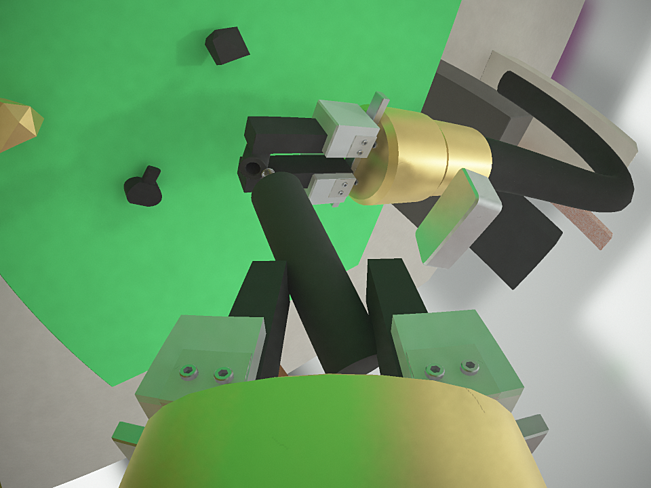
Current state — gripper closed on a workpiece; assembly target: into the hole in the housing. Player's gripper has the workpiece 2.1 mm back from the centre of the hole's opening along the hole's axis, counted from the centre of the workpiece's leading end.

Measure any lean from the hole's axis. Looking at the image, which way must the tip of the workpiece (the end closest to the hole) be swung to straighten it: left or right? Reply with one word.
right
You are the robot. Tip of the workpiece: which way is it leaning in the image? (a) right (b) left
b
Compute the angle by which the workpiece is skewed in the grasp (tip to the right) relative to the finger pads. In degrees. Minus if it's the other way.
-21
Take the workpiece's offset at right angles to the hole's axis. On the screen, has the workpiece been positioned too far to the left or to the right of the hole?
It has been positioned too far to the right.
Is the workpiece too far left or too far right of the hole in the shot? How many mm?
Right, 8.9 mm
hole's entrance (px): (252, 168)
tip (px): (267, 173)
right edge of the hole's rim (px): (260, 170)
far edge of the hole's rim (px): (251, 174)
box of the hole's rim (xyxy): [245, 162, 260, 174]
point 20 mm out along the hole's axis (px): (247, 191)
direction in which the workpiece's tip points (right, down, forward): [-0.38, -0.71, 0.60]
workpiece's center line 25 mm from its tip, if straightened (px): (261, 203)
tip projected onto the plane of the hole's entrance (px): (268, 171)
